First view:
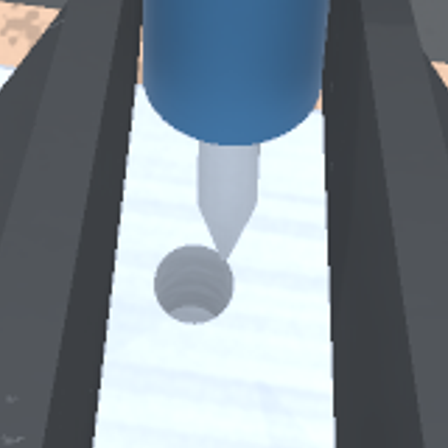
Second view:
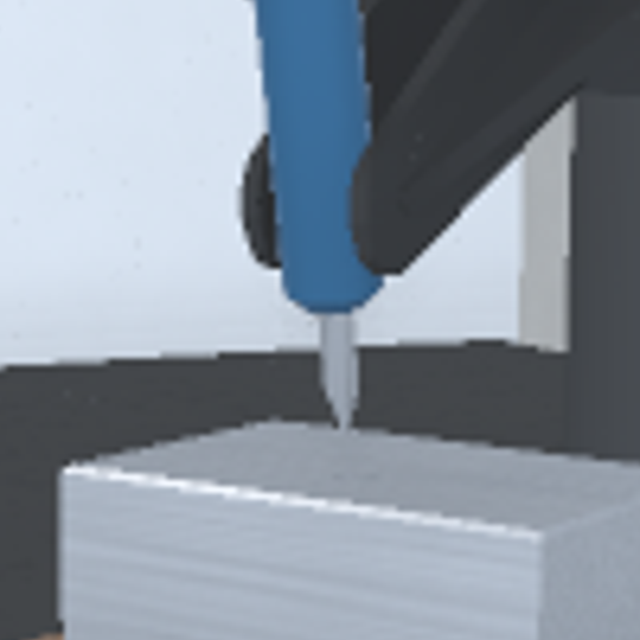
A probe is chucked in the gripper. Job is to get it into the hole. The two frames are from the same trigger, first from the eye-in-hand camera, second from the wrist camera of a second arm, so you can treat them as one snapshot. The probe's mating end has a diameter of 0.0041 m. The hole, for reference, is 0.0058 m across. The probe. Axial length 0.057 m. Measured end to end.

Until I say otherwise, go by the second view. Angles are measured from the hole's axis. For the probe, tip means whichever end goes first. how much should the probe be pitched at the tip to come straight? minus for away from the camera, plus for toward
+13°
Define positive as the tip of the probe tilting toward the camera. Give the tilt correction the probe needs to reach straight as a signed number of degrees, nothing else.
13
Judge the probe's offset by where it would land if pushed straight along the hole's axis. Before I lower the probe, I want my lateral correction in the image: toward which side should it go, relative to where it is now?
The right.
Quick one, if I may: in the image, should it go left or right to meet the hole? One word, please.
right
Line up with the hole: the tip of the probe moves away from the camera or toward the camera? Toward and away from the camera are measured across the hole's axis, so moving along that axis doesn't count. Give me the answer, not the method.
toward
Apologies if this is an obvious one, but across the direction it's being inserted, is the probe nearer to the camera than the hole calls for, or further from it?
further
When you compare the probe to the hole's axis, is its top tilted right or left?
left
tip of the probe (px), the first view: [224, 256]
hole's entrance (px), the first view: [193, 283]
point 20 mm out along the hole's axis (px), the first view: [202, 154]
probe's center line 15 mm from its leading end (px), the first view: [230, 108]
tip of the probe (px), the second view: [345, 433]
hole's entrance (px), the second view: [360, 477]
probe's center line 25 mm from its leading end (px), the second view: [328, 231]
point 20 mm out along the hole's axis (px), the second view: [362, 308]
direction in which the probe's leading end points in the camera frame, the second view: [0.13, 0.89, 0.44]
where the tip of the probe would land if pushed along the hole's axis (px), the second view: [345, 475]
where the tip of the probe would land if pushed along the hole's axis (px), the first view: [221, 286]
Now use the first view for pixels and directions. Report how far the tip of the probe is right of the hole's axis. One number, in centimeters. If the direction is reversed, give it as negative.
0.20
